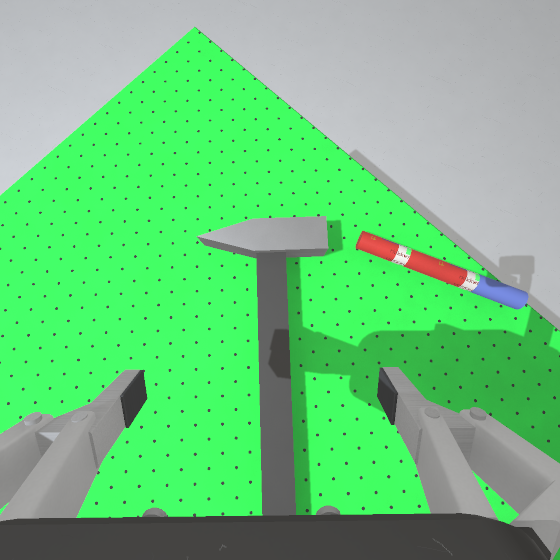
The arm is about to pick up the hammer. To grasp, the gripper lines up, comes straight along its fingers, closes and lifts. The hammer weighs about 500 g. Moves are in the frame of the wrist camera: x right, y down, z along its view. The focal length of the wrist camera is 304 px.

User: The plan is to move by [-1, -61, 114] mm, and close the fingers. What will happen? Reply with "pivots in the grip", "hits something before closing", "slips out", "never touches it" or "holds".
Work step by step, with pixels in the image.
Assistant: Open fingertips: [207, 261] and [332, 260]
Their height above the table: 16 mm
Way in: clear.
The fingers overlap it by 7 mm from their tips.
Width at the pads: 23 mm
Once gripped, the pads press on it head-on.
Weight: about 500 g
Center of mass: [275, 256]
The pads can hold that.
Answer: holds
